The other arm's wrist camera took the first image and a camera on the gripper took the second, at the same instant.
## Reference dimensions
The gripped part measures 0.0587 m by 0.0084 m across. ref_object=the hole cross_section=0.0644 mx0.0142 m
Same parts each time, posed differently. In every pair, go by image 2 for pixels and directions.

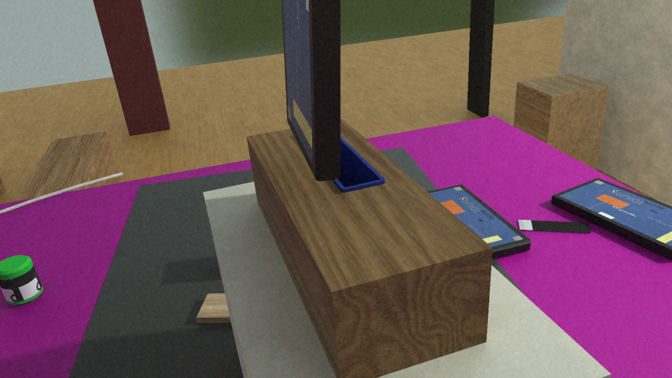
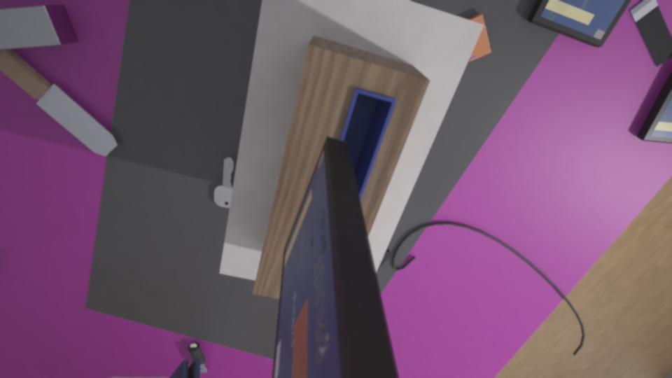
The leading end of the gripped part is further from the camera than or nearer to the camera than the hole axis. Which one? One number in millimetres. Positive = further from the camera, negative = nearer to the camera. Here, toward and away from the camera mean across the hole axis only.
10

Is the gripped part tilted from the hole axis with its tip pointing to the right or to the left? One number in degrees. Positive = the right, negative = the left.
-3

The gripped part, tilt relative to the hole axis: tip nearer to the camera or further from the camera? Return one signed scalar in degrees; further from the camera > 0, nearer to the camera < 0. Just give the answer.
-3

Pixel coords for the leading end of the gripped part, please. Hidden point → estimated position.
(313,198)

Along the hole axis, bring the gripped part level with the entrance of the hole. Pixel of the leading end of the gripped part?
(314,188)

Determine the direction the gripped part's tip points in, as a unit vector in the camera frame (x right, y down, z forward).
[-0.06, -0.52, 0.85]

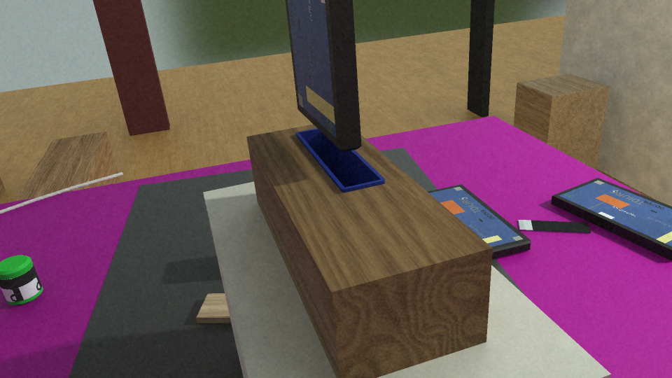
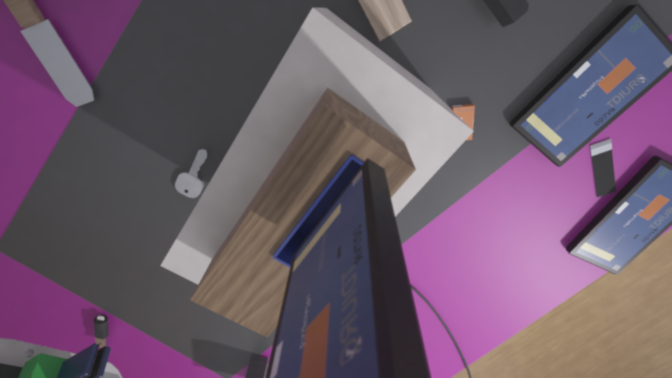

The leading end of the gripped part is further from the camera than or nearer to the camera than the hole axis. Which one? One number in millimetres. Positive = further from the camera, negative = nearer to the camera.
-9

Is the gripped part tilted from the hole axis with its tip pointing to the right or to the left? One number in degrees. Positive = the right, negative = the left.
0

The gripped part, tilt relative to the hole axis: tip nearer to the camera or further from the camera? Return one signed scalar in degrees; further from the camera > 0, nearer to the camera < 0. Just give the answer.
0

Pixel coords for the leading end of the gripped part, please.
(335,213)

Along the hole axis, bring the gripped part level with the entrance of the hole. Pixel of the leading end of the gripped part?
(336,204)

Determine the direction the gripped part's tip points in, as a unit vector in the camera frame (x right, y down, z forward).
[0.03, -0.46, 0.89]
